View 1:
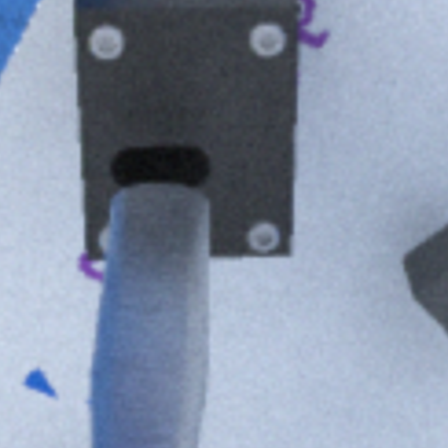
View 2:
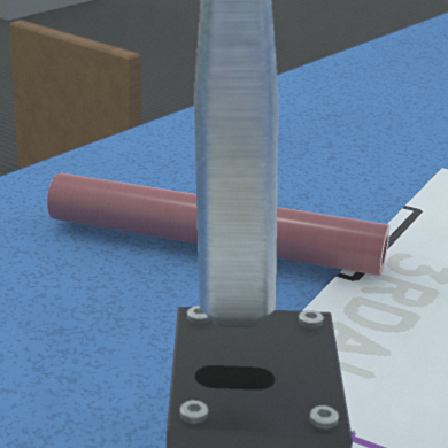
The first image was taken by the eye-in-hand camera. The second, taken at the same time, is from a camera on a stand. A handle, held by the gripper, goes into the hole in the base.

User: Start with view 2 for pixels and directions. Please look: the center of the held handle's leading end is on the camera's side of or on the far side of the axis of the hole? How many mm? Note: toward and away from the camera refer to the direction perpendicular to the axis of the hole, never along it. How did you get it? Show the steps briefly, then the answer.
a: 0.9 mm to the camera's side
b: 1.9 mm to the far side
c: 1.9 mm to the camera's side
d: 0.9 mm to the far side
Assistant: View 2: leading end at (237, 322), hole at (234, 377)
View 1: leading end at (161, 195), hole at (160, 168)
Let g be the gap along the axis, d the offset away from view 2's camera, and s the offset to the right in view 2
s ≈ -0.1 mm
In view 2 it looks 11.9 mm out along the axis: 0.82 g + 0.57 d = 11.9
In view 1 it looks 4.6 mm out along the axis: 0.48 g - 0.88 d + 0.03 s = 4.6
Solving: g = 13.2 mm, d = 1.9 mm
Final answer: b
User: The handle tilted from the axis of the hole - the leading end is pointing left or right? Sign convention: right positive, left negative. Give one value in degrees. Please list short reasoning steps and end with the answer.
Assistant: Leading end at (237, 322)
50 mm back along its center line: (236, 101)
If it were straight, that would be at (248, 101)
The difference has a component of 12.0 px left
At about 5.19 px/mm, that's 12.0 / 5.19 = 2.3 mm
Its rear end leans asin(2.3 / 50) = 3° that way, so its leading end points right
Final answer: 3
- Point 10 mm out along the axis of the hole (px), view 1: (161, 196)
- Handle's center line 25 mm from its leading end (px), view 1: (155, 277)
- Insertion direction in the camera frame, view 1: [-0.03, -0.50, 0.87]
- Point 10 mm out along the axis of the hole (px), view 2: (236, 339)
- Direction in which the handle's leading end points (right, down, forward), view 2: [0.04, 0.88, 0.47]
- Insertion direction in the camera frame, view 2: [-0.01, 0.88, 0.47]
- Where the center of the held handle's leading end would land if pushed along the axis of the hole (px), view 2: (234, 372)
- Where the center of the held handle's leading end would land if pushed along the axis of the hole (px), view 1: (160, 158)
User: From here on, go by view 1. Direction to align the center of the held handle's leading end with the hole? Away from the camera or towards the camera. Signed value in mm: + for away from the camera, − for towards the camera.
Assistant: 2.0
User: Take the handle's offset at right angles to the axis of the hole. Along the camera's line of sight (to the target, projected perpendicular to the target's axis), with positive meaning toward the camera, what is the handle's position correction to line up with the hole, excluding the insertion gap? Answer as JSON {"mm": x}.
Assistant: {"mm": -2.0}
